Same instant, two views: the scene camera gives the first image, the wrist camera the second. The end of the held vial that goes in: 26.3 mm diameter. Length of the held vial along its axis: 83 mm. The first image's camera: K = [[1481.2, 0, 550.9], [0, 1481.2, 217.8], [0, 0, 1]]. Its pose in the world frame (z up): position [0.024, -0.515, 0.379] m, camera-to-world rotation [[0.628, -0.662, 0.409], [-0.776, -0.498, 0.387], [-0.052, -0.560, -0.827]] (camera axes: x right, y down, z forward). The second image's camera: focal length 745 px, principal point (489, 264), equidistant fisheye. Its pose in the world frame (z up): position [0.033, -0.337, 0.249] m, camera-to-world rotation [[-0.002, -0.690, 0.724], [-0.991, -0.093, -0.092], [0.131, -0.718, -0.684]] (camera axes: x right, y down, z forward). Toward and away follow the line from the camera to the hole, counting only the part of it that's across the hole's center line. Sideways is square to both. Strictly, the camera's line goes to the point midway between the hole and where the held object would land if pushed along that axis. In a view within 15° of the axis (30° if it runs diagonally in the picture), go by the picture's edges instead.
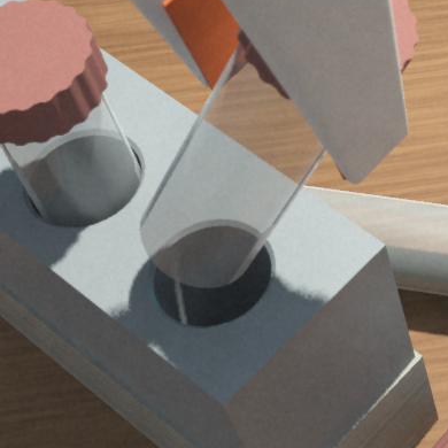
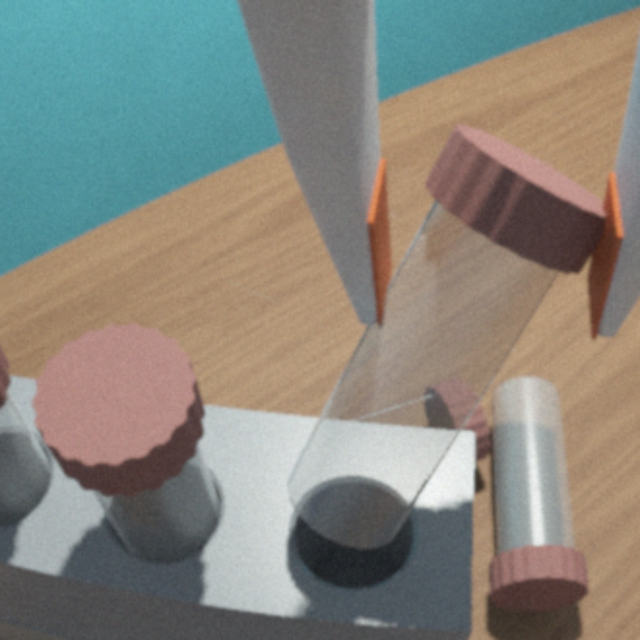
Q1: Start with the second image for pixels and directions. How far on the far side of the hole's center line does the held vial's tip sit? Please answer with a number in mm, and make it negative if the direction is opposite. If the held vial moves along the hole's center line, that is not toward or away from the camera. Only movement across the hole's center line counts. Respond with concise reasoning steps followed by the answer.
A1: The second image: tip at (341, 506), hole at (353, 531)
The first image: tip at (195, 240), hole at (211, 272)
Let g be the gap along the axis, d the offset away from the second image's camera, and s the offset to the right in the second image
s ≈ -2.4 mm
In the second image it looks 5.5 mm out along the axis: 0.43 g + 0.9 d + 0.01 s = 5.5
In the first image it looks -0.2 mm across the axis (right is positive): 0.84 d + 0.54 s = -0.2
Solving: g = 10.1 mm, d = 1.3 mm
Final answer: 1.3

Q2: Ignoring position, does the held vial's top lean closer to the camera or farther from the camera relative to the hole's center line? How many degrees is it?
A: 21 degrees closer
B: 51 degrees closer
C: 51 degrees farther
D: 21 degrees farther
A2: D

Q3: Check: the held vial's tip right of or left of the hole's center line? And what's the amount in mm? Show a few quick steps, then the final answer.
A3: Tip at (341, 506), hole at (353, 531)
Gap along the axis ≈ 10.2 mm
Pushed straight in, it lands at (342, 526)
Its miss has a component of 10.4 px left
Scale that way ≈ 4.36 px/mm
Offset = 10.4 / 4.36 = 2.4 mm
Final answer: Left, 2.4 mm

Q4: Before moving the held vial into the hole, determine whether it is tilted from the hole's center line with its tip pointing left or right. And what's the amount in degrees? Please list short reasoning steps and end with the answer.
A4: Tip at (341, 506)
50 mm back along its center line: (448, 321)
If it were straight, that would be at (333, 366)
The difference has a component of 122.6 px right
At about 5.64 px/mm, that's 122.6 / 5.64 = 21.7 mm
Its top leans asin(21.7 / 50) = 26° that way, so its tip points left
Final answer: Left, 26 degrees
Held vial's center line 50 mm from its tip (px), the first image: (275, 111)
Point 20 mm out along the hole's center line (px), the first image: (189, 224)
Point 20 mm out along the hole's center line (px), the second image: (351, 489)
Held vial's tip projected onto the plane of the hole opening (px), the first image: (206, 264)
